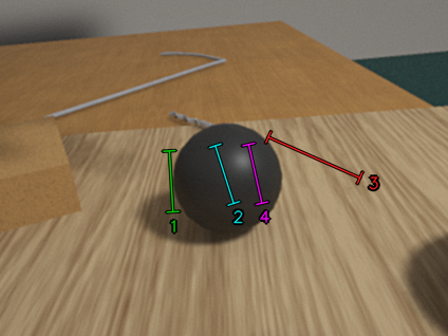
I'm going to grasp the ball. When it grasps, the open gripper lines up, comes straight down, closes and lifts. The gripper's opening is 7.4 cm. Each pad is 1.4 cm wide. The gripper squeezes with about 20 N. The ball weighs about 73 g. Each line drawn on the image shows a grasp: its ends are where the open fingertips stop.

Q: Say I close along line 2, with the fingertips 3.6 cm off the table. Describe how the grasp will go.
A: It's held firmly, and lifts cleanly.
